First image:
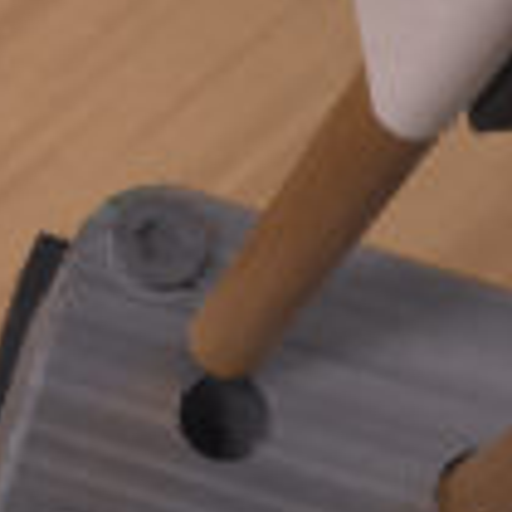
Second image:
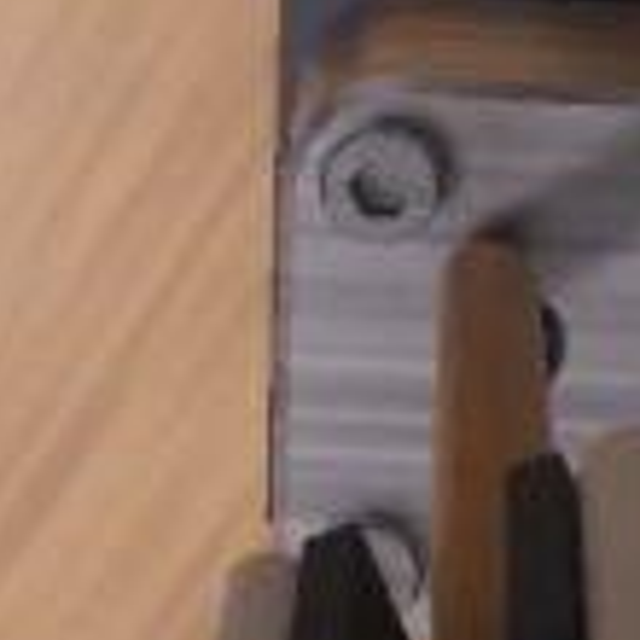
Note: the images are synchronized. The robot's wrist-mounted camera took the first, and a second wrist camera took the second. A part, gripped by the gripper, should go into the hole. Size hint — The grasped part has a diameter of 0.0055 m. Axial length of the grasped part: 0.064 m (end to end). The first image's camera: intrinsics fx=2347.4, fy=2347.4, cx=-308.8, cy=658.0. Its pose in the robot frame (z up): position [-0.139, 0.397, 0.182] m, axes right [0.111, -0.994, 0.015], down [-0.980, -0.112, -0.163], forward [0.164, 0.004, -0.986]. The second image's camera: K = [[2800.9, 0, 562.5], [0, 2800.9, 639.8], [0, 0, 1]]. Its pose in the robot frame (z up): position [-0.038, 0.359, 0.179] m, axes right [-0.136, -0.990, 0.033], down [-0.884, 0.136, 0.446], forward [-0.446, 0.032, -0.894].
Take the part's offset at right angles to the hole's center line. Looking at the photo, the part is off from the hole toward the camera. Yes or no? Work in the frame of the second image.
Yes
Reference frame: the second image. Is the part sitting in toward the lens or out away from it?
in
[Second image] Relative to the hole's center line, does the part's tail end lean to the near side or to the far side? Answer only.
near side
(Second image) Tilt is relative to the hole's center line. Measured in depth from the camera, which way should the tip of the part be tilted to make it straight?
Toward the camera
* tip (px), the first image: (230, 339)
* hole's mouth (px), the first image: (226, 414)
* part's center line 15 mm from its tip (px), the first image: (294, 248)
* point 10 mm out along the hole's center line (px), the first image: (264, 372)
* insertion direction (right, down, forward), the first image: [-0.01, 0.16, 0.99]
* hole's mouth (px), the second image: (510, 346)
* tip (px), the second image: (487, 289)
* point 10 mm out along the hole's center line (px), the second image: (513, 412)
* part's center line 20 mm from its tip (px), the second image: (492, 401)
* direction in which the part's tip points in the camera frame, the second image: [-0.04, -0.39, 0.92]
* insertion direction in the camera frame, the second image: [-0.03, -0.45, 0.89]
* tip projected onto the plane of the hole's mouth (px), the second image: (487, 273)
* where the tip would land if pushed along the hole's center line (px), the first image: (221, 350)
